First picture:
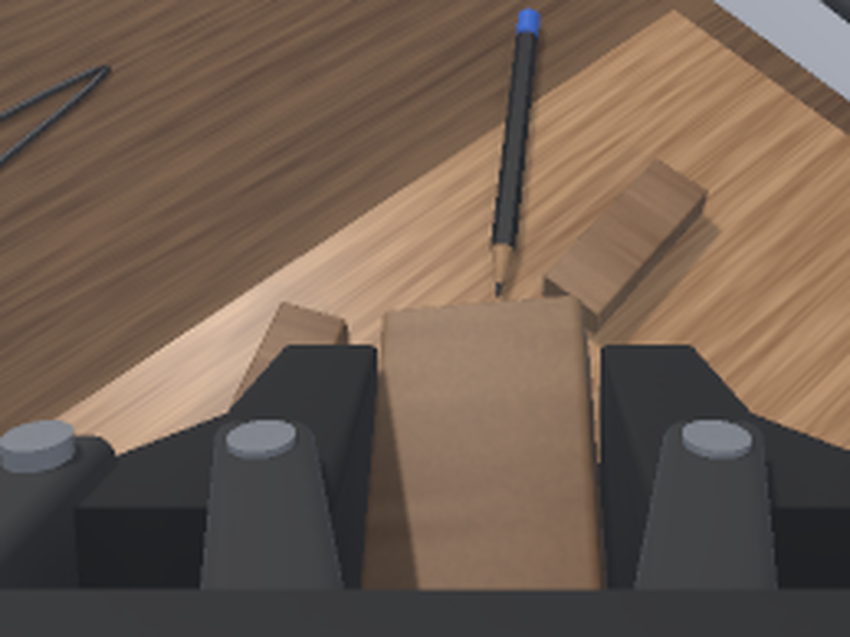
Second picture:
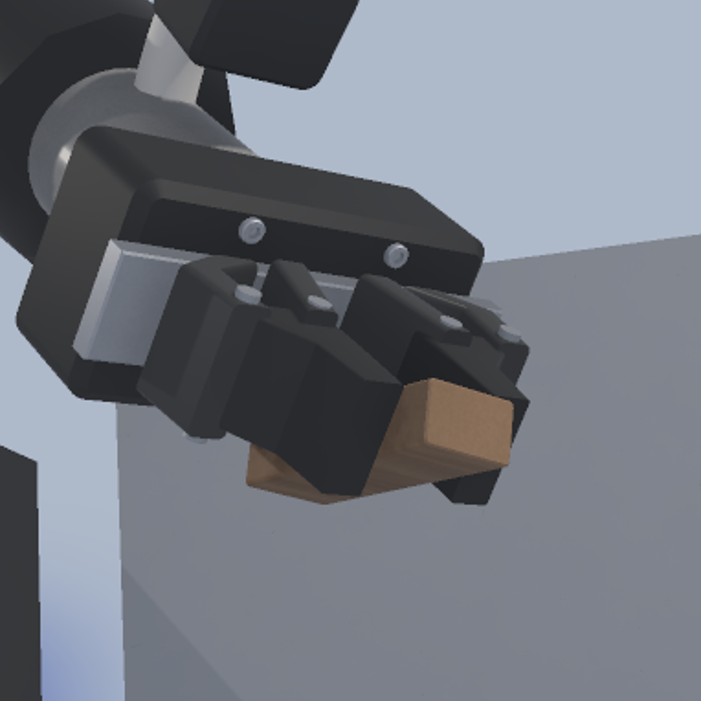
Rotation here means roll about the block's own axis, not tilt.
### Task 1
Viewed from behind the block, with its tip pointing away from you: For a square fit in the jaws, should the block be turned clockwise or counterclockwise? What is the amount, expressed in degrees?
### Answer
Clockwise, 8°
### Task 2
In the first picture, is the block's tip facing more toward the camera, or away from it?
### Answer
Away
